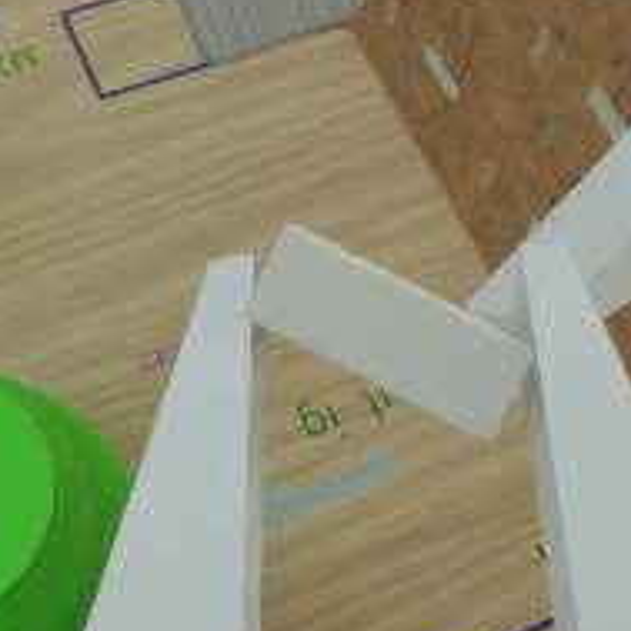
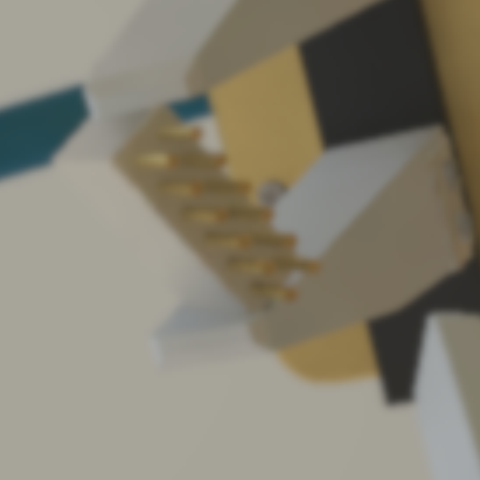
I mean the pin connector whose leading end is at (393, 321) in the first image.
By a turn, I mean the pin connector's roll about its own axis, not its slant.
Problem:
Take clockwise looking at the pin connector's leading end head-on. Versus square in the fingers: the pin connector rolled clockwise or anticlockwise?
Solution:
Anticlockwise
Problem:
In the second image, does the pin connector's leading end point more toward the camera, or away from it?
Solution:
Toward
